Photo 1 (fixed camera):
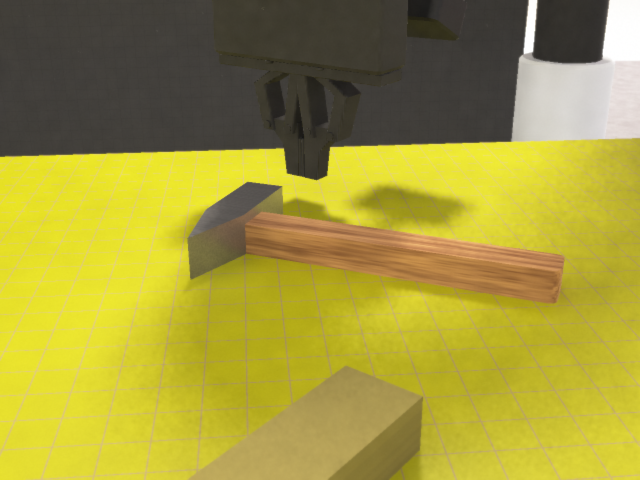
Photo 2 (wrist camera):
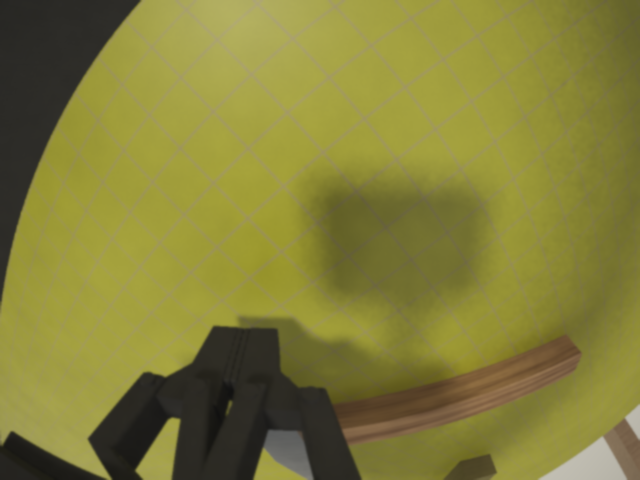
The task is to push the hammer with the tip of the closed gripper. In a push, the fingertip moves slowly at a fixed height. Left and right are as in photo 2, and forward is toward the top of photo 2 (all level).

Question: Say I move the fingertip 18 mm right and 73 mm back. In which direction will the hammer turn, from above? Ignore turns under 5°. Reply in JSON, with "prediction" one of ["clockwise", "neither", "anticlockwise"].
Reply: {"prediction": "neither"}
